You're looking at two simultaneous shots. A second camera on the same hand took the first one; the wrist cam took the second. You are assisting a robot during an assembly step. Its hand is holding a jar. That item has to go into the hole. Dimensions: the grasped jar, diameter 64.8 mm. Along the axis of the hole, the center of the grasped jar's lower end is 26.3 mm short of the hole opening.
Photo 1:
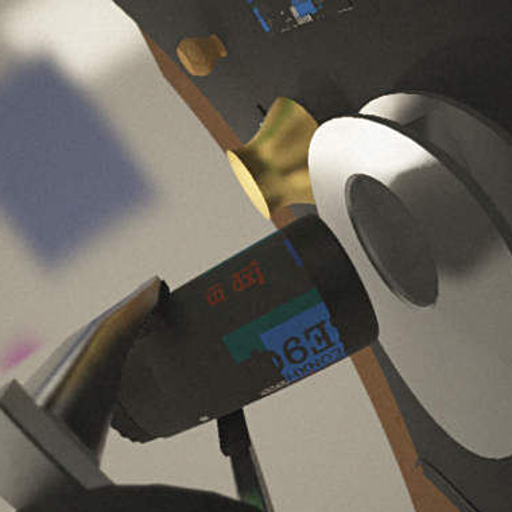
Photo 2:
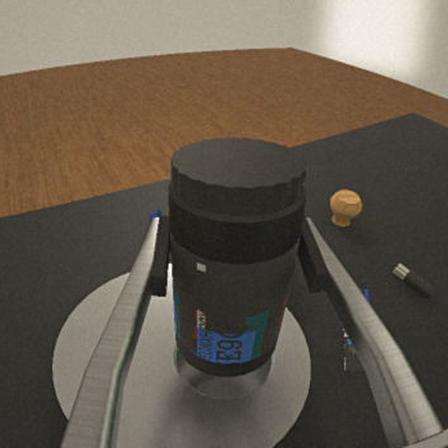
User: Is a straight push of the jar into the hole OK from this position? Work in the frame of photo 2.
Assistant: Not yet. Tilt the jar's back end 3 degrees right and 7 degrees closer to the camera, pivoting on its leading end. Shift the jar 1.3 mm right and 1.8 mm farther from the camera. Then slide it straight in.
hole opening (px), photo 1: [388, 244]
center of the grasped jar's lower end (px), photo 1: [346, 275]
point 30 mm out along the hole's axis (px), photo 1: [337, 275]
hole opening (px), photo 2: [225, 354]
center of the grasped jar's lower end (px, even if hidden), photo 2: [226, 337]
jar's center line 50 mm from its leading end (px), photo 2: [231, 283]
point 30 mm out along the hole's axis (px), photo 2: [229, 333]
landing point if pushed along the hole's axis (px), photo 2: [222, 356]
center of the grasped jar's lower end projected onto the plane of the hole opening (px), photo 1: [391, 248]
